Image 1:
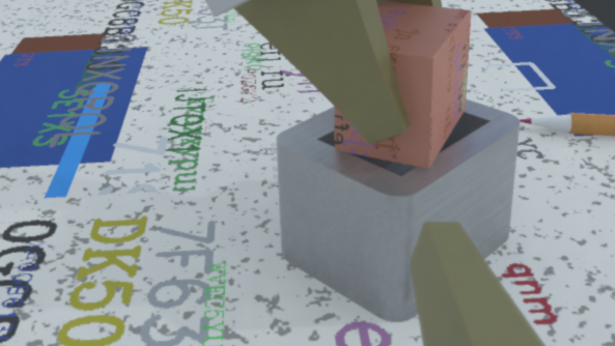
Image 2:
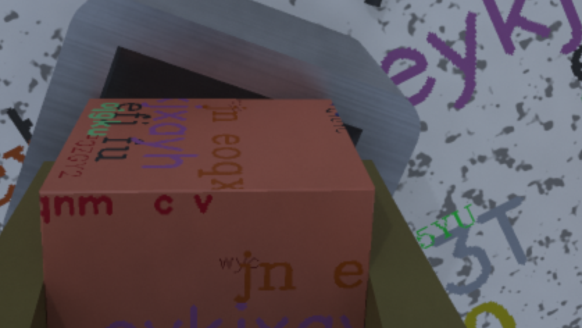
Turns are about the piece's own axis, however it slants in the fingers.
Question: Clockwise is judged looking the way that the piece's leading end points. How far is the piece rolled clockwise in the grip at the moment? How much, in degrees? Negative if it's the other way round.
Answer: 0
